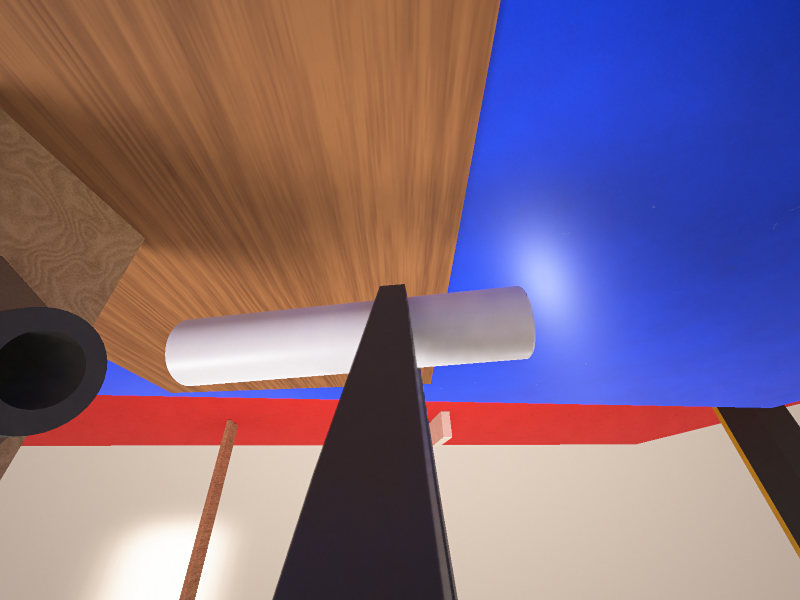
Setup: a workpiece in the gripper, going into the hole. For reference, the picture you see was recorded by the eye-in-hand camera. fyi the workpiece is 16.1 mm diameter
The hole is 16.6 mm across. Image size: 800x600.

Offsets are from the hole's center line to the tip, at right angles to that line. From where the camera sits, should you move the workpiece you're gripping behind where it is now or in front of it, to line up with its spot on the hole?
In front

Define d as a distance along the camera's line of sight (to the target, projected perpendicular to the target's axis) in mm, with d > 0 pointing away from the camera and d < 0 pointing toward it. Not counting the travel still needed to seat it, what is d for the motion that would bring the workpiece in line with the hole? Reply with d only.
-12

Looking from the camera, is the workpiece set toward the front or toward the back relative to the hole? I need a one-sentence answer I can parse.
It is set toward the back.

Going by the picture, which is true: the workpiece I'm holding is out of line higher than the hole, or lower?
higher

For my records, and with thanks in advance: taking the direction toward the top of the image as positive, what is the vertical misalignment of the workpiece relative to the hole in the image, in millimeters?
+1 mm

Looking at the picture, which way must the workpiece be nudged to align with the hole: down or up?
Down
